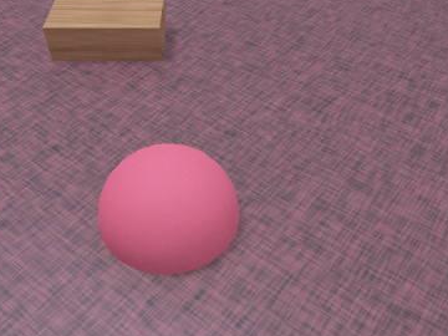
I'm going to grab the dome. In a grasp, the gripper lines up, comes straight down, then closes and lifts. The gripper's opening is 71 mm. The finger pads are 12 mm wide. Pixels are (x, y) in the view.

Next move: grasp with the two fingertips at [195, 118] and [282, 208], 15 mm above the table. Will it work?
No.
